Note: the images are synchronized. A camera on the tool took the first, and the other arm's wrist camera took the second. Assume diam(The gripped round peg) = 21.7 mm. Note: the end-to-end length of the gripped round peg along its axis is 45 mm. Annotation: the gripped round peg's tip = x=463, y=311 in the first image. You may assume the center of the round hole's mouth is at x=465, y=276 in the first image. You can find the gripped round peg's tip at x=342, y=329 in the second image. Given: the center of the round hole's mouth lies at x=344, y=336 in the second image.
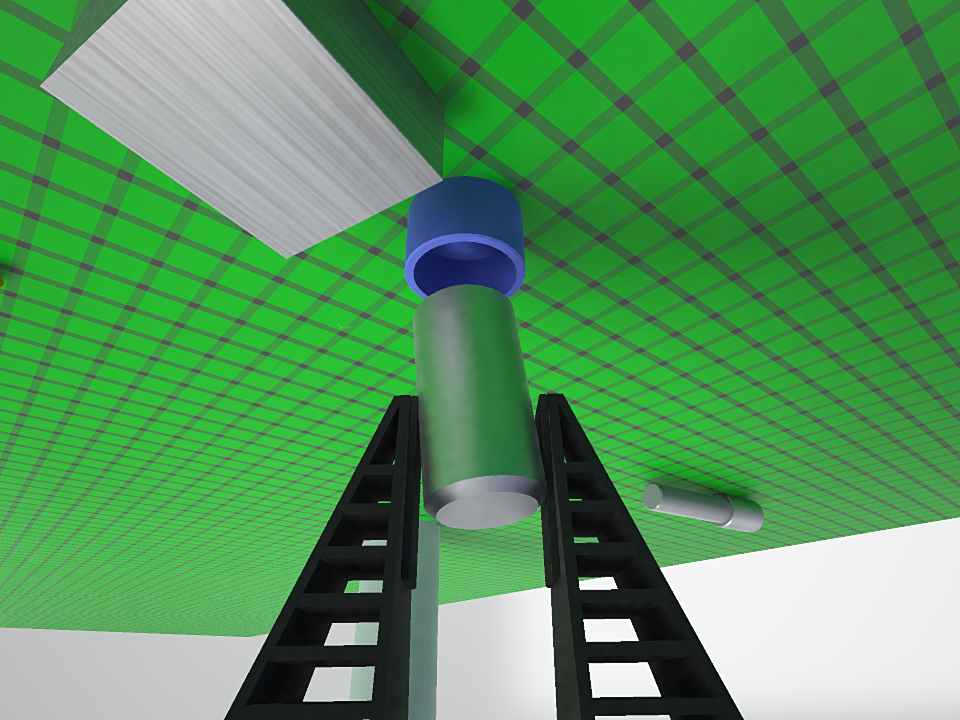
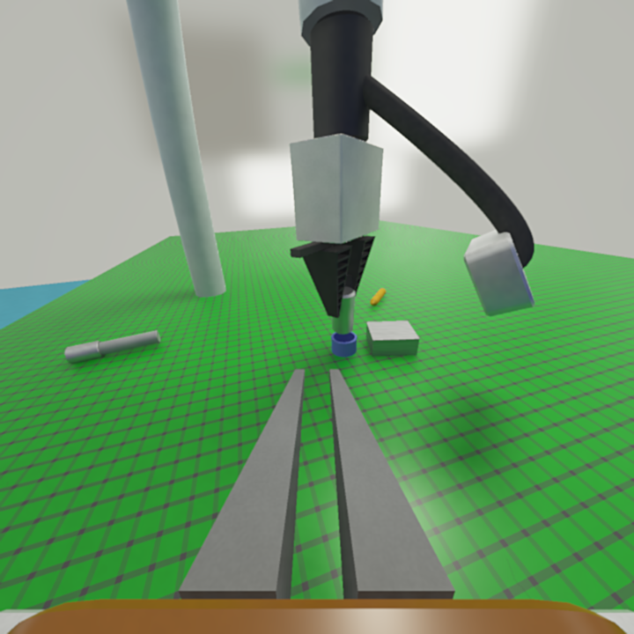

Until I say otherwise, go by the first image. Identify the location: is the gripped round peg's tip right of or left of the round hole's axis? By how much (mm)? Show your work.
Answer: Tip at x=463, y=311, round hole at x=465, y=276
Gap along the axis ≈ 8.0 mm
Pushed straight in, it lands at x=463, y=282
Its miss has a component of 2.0 px left
Scale that way ≈ 4.53 px/mm
Offset = 2.0 / 4.53 = 0.4 mm
So: Left, 0.4 mm
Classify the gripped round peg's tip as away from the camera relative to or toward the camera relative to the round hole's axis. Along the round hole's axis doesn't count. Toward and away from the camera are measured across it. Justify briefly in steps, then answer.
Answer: The first image: tip at x=463, y=311, round hole at x=465, y=276
The second image: tip at x=342, y=329, round hole at x=344, y=336
Let g be the gap along the axis, d the offset away from the first image's camera, and s the offset to the right in the first image
s ≈ -0.4 mm
In the first image it looks 7.6 mm out along the axis: 0.79 g + 0.61 d = 7.6
In the second image it looks -1.6 mm across the axis (right is positive): -0.88 d - 0.48 s = -1.6
Solving: g = 8.0 mm, d = 2.0 mm
So: Away
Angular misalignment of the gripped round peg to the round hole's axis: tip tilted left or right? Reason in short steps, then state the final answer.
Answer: Tip at x=463, y=311
30 mm back along its center line: x=478, y=436
If it were straight, that would be at x=462, y=442
The difference has a component of 15.6 px right
At about 5.32 px/mm, that's 15.6 / 5.32 = 2.9 mm
Its tail end leans asin(2.9 / 30) = 6° that way, so its tip points left
So: Left
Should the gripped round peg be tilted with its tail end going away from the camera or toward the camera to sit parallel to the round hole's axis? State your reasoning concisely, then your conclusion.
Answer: Tip at x=463, y=311
30 mm back along its center line: x=478, y=436
If it were straight, that would be at x=462, y=442
The difference has a component of 5.1 px toward the camera
At about 1.99 px/mm, that's 5.1 / 1.99 = 2.6 mm
Its tail end leans asin(2.6 / 30) = 5° that way, so its tip points away from the camera
So: Away
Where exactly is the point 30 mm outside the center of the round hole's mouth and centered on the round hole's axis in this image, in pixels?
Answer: x=465, y=399
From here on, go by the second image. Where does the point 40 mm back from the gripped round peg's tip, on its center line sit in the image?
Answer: x=343, y=295
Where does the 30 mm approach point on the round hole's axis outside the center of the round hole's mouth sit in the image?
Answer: x=344, y=310
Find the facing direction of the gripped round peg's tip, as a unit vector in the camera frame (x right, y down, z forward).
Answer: [0.03, 0.83, 0.55]
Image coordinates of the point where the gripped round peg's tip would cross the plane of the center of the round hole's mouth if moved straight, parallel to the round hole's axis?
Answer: x=342, y=335
